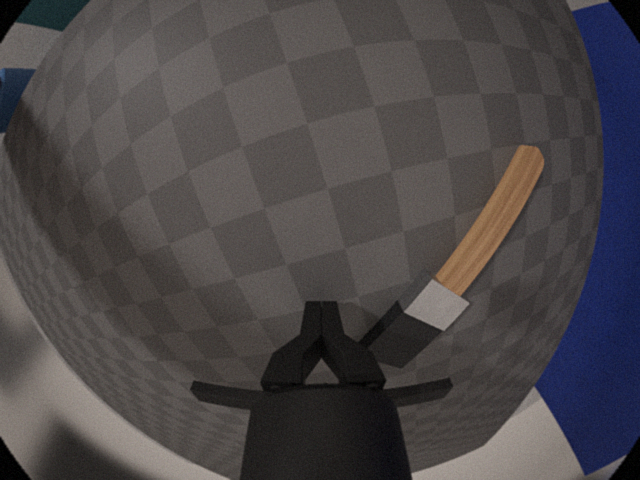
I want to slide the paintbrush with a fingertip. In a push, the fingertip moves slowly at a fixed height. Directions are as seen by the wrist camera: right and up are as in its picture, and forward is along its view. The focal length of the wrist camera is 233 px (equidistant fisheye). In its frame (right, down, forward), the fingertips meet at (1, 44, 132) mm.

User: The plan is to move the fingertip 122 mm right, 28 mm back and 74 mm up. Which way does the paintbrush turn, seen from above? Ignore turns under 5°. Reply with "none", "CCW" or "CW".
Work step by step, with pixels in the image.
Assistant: The push goes from (320, 314) to (520, 189).
In the image, it goes mostly right.
The center of mass is at (449, 284).
The push's line passes above the center of mass.
Pushing right, above the center of mass, turns it clockwise.
Answer: CW
